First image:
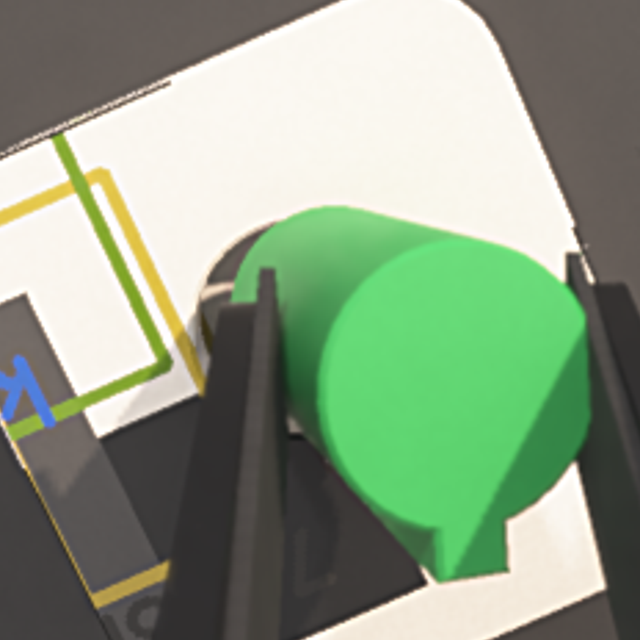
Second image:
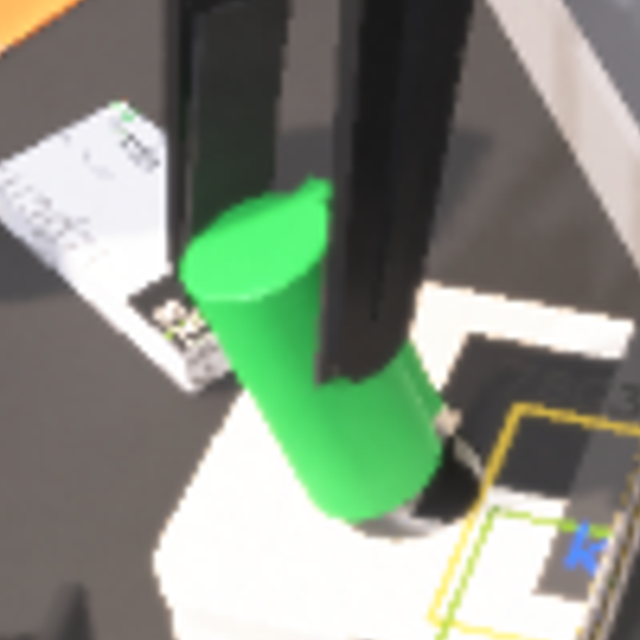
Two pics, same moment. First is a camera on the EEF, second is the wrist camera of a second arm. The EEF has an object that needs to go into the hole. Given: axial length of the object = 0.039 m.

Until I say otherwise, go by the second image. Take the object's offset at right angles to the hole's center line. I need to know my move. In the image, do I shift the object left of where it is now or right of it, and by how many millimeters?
Right of it, 3.9 mm
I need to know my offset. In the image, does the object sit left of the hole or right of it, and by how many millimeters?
Left of it, 3.9 mm
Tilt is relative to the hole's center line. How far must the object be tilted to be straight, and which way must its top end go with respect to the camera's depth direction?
6 degrees, top end toward the camera
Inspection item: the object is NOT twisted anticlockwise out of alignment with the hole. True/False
True
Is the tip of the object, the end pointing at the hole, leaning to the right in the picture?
Yes
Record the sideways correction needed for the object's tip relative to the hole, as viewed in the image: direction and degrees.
Left, 13°
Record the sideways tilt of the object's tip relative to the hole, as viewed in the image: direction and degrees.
Right, 13°
